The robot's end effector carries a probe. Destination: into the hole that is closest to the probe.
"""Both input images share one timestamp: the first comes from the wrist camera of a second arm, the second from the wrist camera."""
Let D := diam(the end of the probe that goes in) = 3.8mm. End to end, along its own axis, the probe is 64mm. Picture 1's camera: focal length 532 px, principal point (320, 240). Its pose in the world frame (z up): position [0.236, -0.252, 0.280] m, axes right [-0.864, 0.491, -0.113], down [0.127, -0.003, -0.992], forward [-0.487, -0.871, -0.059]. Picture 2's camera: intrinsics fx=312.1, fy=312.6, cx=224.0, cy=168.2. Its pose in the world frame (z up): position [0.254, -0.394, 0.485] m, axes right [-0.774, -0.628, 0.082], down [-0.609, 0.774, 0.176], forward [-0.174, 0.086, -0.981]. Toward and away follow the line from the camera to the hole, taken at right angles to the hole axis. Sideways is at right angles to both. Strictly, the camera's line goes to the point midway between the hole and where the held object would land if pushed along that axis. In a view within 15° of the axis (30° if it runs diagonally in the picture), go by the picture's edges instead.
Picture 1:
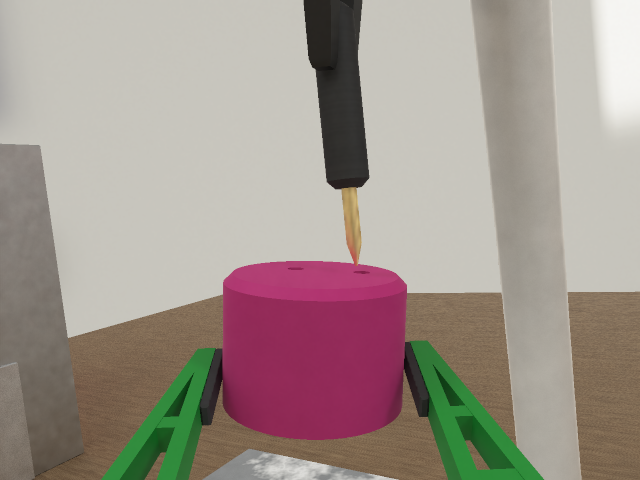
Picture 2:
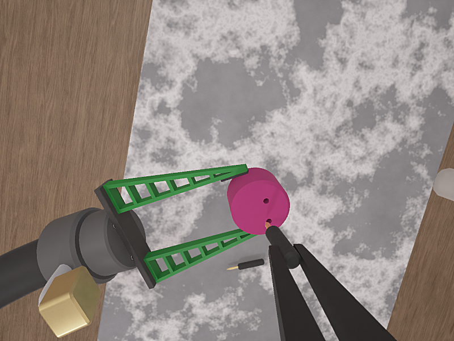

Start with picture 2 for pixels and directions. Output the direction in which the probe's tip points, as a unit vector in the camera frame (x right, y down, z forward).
[-0.11, -0.18, 0.98]
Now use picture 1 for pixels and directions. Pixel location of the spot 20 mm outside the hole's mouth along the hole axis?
(364, 192)
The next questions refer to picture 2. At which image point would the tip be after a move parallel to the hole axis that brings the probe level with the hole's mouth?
(264, 220)
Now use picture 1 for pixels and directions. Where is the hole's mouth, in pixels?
(361, 272)
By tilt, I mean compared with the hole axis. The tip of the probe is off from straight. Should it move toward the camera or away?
away
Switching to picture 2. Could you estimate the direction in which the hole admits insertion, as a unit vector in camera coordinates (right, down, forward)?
[-0.09, -0.31, 0.94]
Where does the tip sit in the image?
(265, 222)
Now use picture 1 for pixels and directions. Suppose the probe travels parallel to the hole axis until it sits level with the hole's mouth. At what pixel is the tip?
(356, 273)
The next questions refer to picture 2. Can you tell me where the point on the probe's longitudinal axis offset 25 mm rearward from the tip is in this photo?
(274, 234)
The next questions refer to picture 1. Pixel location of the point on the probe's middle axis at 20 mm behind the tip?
(348, 185)
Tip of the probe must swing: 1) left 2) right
1
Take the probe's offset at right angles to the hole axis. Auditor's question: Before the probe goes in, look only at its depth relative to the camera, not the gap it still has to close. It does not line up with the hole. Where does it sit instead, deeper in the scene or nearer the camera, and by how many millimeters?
Nearer the camera, 3 mm
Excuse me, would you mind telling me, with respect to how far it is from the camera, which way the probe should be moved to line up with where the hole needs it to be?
Farther from the camera
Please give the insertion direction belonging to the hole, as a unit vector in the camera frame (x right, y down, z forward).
[-0.02, 0.99, 0.10]
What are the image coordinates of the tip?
(356, 266)
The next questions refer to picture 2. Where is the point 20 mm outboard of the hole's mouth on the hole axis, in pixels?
(275, 234)
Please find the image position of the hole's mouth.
(268, 221)
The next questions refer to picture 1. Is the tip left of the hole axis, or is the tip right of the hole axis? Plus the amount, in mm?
1 mm left
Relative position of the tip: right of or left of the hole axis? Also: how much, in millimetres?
1 mm left
